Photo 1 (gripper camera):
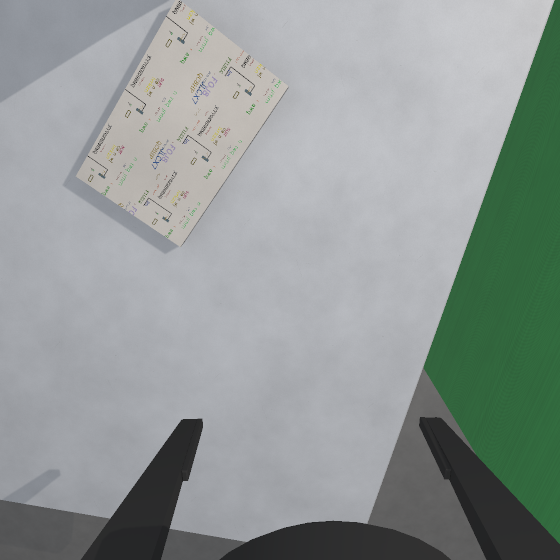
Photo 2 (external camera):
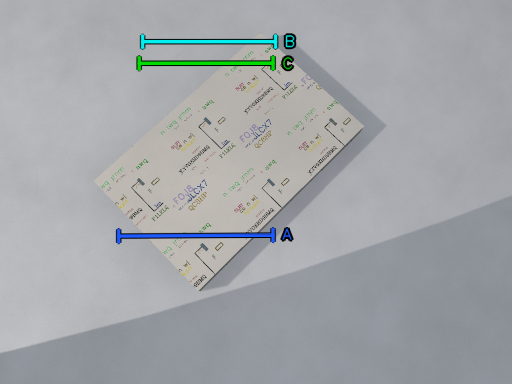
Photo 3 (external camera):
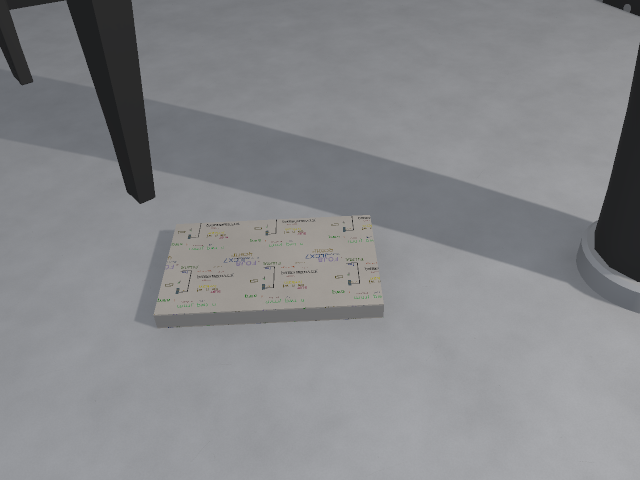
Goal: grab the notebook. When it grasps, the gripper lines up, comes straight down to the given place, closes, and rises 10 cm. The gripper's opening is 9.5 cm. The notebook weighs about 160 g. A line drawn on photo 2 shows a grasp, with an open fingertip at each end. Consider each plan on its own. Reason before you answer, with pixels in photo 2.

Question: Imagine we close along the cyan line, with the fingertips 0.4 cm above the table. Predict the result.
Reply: Open fingertips: [142, 41] and [275, 41]
Way in: clear.
The fingers overlap it by 0.9 cm from their tips.
They only catch its edge, so the first finger pushes it aside.
Answer: A finger catches its edge, and pushes it aside.

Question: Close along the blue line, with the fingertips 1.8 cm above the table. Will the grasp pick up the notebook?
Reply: Open fingertips: [118, 236] and [273, 235]
Way in: clear.
Between the pads: nothing. They close 0.5 cm short of it.
Answer: No.
